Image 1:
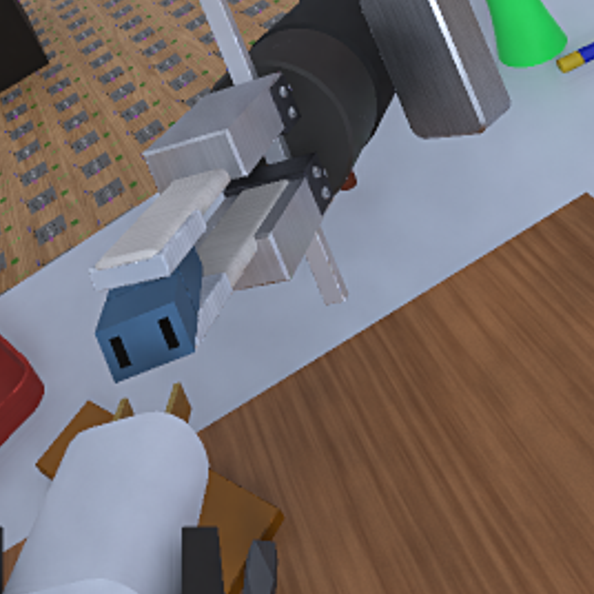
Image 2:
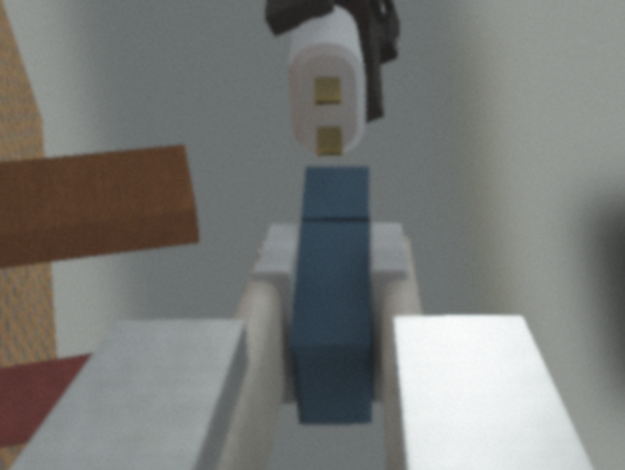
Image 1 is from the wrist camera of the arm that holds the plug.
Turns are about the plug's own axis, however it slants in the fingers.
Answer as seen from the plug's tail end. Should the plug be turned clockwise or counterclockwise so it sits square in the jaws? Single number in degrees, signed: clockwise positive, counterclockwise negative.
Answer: 24

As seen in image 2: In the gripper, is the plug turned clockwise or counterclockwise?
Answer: clockwise

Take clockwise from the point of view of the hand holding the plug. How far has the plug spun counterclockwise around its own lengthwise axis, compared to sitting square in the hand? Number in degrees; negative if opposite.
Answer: 24
